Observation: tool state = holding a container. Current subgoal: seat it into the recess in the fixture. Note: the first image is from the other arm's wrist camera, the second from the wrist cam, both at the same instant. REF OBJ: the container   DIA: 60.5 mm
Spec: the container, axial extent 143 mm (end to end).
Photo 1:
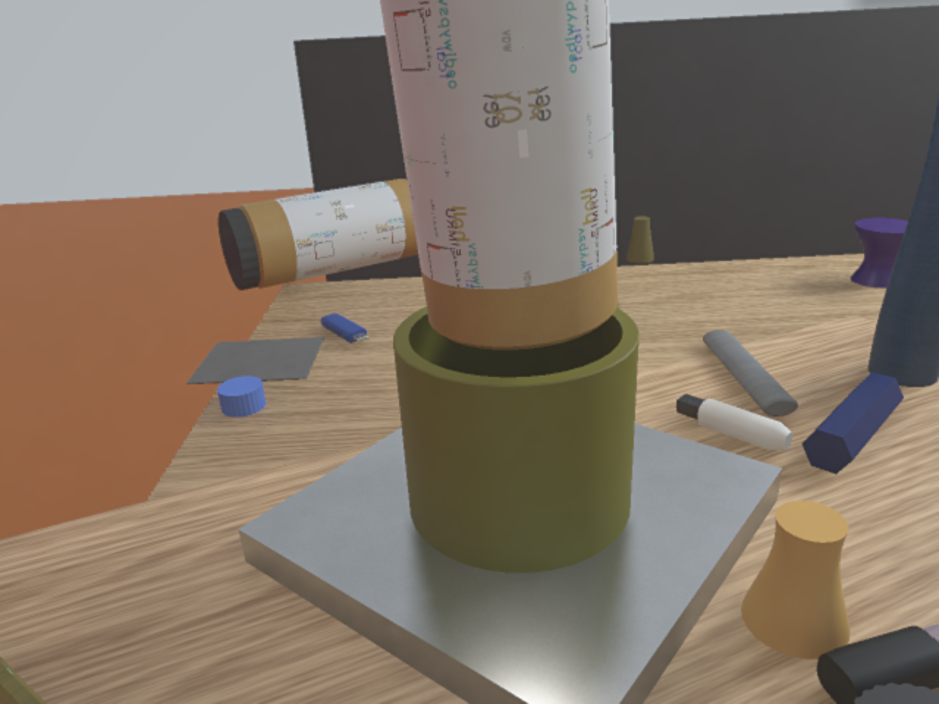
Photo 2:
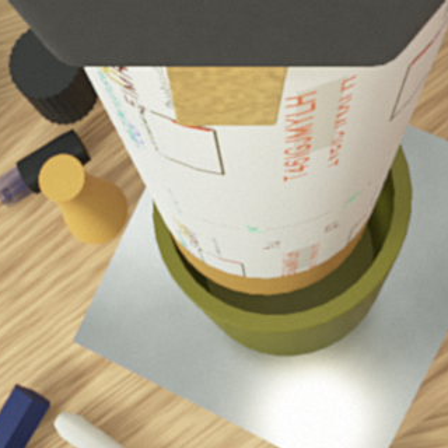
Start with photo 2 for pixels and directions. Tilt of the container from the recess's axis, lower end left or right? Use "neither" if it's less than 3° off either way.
Left

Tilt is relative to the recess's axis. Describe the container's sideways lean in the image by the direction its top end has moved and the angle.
Right, 3.8°

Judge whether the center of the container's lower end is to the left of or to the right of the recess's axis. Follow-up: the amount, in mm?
2.7 mm left

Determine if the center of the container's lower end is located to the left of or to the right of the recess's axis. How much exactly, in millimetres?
2.7 mm left

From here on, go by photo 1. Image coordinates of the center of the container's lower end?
(522, 311)

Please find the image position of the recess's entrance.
(514, 329)

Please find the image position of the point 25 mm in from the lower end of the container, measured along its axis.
(515, 236)

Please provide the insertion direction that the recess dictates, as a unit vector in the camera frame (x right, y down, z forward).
[0.05, 0.91, 0.42]

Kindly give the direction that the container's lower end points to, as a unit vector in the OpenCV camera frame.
[0.12, 0.90, 0.43]

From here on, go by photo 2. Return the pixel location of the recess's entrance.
(277, 202)

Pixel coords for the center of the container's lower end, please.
(267, 195)

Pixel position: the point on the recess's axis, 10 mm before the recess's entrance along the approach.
(275, 189)

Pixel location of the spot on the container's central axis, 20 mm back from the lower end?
(265, 162)

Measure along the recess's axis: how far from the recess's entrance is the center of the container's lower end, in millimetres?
6.5 mm

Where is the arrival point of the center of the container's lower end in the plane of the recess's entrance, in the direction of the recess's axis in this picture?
(268, 203)

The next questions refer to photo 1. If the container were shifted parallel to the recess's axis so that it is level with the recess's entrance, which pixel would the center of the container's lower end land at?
(522, 329)

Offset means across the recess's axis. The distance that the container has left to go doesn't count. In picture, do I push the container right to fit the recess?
No
